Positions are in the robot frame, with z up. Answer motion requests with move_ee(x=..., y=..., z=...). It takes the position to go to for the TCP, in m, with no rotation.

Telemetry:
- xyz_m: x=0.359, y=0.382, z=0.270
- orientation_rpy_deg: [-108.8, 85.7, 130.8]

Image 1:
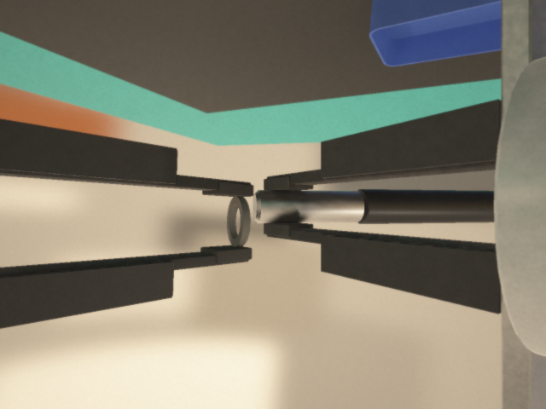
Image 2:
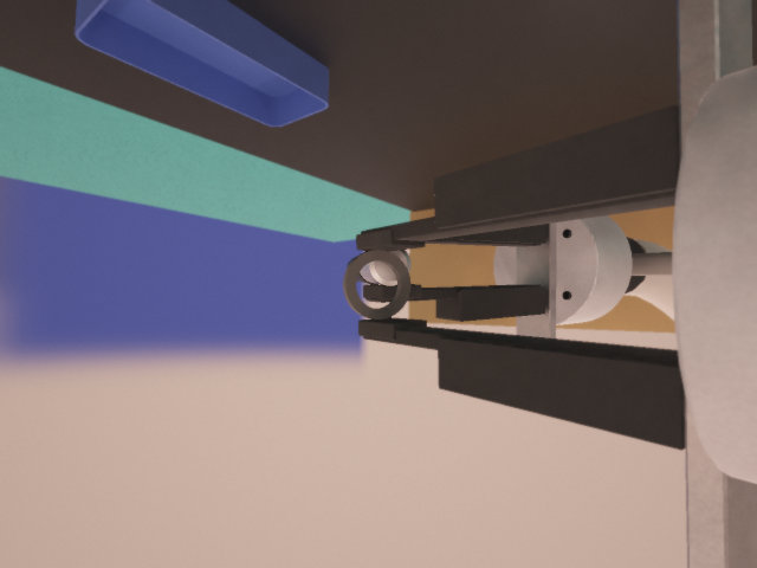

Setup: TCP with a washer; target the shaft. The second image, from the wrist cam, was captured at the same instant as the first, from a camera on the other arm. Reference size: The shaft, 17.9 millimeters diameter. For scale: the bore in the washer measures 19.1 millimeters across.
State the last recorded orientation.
[-108.8, 85.7, 130.8]
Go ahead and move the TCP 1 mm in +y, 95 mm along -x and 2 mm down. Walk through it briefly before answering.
Now at x=0.359, y=0.382, z=0.270
Move by x=-0.095, y=0.001, z=-0.002
x: 0.359 - 0.095 = 0.264
y: 0.382 + 0.001 = 0.383
z: 0.270 - 0.002 = 0.268
Final answer: move_ee(x=0.264, y=0.383, z=0.268)
